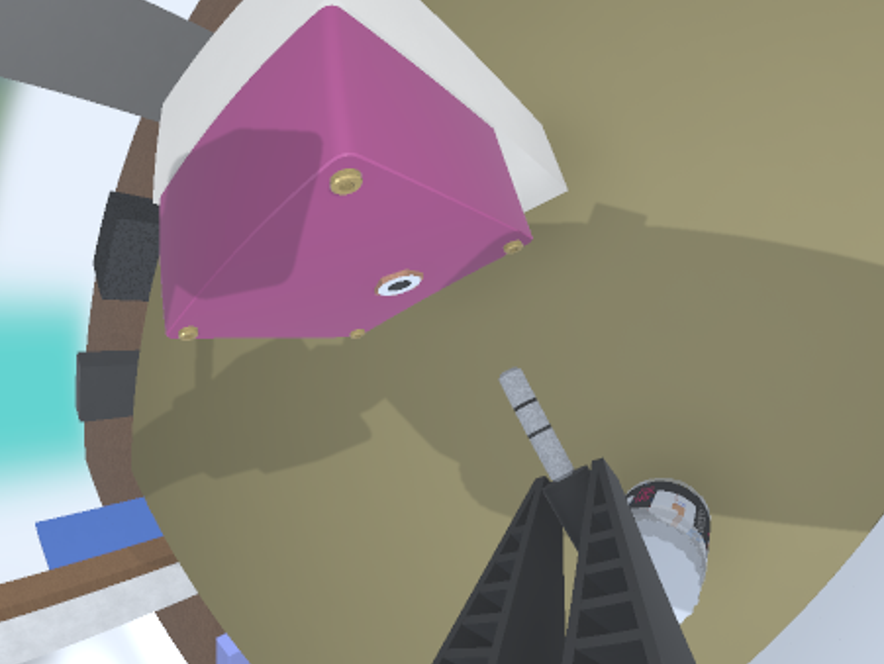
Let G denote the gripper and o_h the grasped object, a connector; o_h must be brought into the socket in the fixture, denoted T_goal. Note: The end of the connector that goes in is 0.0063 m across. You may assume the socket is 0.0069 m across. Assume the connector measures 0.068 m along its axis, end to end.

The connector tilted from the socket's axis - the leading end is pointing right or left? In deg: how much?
7° left
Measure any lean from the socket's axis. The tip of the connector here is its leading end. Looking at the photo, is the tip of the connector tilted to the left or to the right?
To the left.
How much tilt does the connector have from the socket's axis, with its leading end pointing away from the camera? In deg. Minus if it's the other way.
4
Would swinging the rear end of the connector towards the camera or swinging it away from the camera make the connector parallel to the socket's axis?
Away
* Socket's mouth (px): (399, 285)
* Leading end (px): (508, 371)
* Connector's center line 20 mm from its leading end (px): (545, 442)
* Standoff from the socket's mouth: 32.3 mm
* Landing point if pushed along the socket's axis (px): (468, 255)
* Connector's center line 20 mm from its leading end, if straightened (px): (536, 445)
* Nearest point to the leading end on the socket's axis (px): (434, 399)
